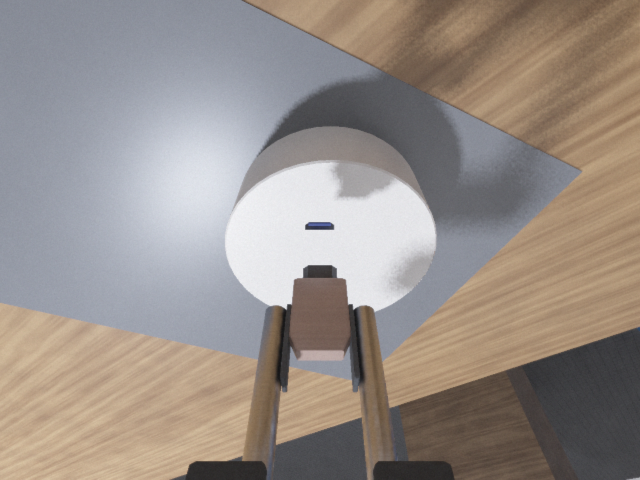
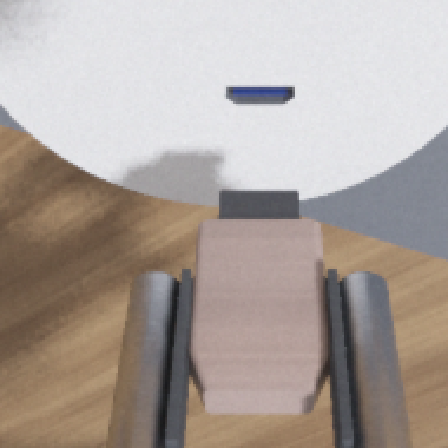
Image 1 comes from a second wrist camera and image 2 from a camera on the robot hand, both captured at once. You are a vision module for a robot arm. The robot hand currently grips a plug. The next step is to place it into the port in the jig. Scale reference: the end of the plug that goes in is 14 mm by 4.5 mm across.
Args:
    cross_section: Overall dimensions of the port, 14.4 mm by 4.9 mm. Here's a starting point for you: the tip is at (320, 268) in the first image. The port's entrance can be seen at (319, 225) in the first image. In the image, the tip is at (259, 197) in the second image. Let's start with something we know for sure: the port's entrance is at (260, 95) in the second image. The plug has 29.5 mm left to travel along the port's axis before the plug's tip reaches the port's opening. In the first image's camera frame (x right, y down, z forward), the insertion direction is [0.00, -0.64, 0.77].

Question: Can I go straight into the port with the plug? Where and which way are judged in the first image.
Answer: Yes. It's lined up and straight, so push it straight in.
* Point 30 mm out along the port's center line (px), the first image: (319, 269)
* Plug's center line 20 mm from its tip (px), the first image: (320, 306)
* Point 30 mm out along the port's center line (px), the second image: (260, 198)
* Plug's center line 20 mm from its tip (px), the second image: (259, 286)
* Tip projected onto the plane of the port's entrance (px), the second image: (259, 95)
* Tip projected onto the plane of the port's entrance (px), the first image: (319, 225)
